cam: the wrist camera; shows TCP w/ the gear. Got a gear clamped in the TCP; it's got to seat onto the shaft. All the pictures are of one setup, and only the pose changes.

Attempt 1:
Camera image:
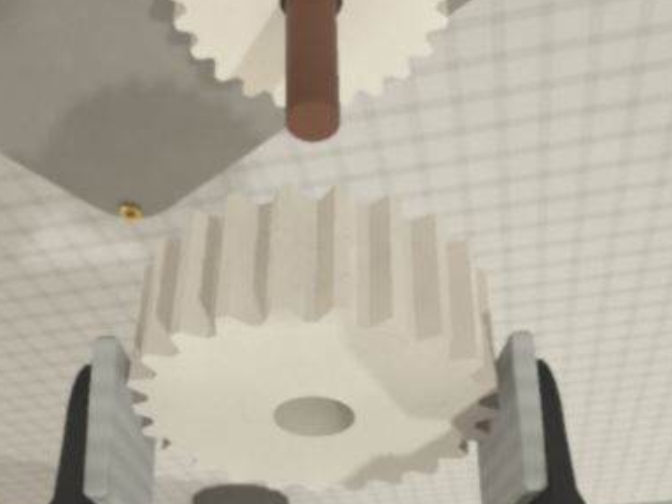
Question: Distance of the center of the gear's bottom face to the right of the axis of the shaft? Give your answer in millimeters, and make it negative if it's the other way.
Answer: 0
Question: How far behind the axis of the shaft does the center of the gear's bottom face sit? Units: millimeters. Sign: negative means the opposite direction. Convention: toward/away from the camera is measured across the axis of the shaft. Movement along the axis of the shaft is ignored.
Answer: +2
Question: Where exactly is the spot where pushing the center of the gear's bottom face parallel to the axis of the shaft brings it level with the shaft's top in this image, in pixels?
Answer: x=314, y=135

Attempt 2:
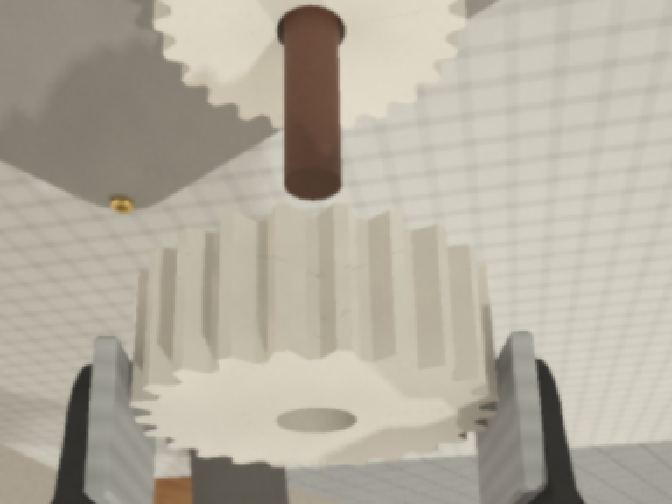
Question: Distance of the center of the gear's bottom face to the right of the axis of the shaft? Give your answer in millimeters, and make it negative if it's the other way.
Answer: 0
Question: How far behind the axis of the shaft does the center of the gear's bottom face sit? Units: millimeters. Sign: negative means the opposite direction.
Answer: 0
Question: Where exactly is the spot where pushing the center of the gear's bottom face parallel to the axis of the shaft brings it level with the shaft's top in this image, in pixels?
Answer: x=312, y=184

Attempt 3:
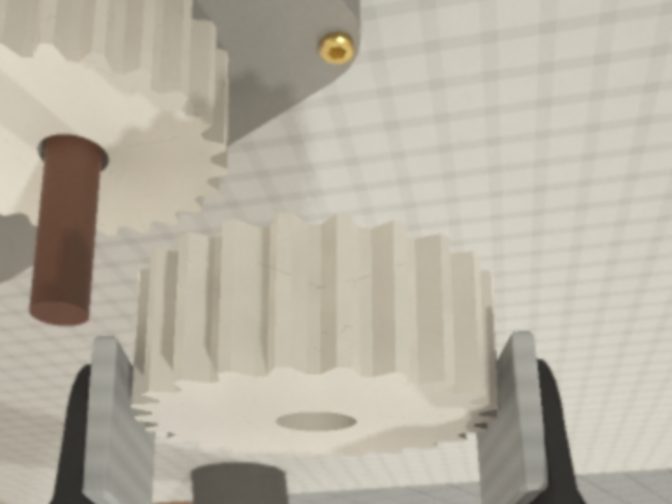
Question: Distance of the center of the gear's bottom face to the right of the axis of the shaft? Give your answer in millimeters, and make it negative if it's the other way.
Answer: +31
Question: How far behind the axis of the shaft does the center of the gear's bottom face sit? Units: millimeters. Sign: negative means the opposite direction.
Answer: -13
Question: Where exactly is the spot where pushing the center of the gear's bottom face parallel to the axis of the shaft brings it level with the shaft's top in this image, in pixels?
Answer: x=316, y=283

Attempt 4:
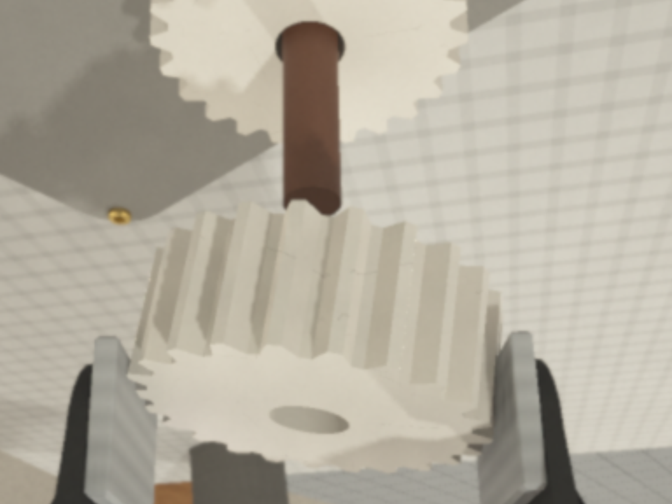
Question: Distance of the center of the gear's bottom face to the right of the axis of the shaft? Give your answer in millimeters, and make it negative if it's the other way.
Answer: +2
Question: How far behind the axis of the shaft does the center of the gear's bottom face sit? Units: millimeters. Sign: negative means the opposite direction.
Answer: +1
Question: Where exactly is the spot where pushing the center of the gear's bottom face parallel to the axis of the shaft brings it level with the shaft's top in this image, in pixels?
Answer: x=326, y=207

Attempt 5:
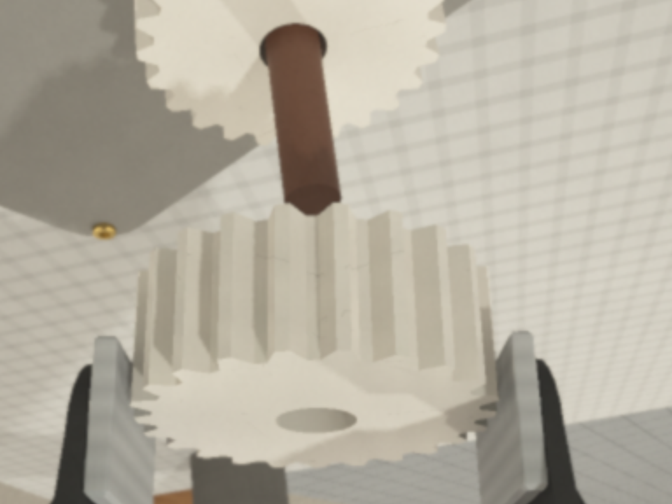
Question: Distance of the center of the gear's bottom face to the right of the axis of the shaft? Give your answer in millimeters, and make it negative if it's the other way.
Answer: -1
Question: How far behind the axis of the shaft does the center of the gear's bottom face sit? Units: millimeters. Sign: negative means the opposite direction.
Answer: -2
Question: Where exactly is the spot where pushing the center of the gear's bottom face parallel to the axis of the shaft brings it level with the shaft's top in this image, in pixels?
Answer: x=301, y=195

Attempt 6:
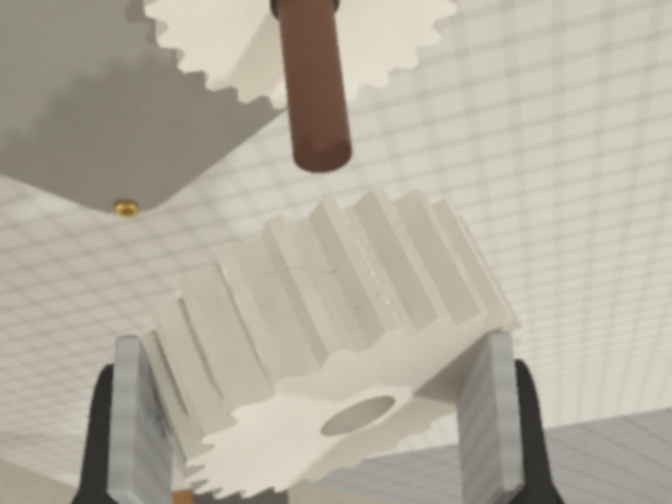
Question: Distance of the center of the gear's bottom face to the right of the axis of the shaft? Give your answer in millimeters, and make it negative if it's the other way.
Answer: -4
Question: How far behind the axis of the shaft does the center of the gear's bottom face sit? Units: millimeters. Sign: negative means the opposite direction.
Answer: +4
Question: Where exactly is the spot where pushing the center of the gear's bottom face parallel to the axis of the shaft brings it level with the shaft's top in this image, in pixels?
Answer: x=293, y=177
